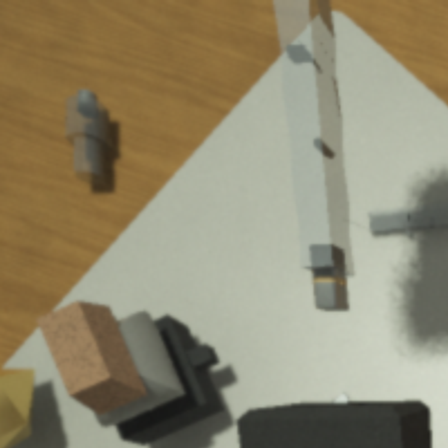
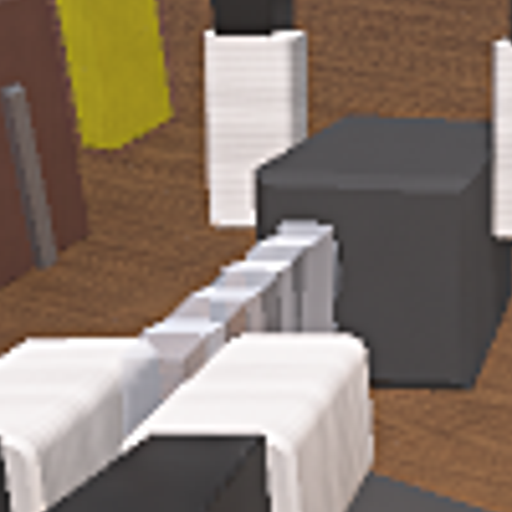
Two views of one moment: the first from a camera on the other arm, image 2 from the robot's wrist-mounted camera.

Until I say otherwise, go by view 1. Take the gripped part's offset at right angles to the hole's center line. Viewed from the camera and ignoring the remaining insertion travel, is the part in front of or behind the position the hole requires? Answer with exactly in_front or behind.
in_front
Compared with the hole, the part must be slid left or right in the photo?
Right
